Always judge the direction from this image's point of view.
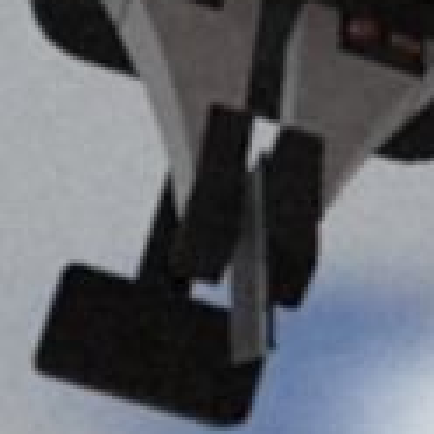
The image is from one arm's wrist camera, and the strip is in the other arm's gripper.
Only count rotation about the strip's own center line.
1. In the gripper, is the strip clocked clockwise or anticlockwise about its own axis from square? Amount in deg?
Anticlockwise, 19°
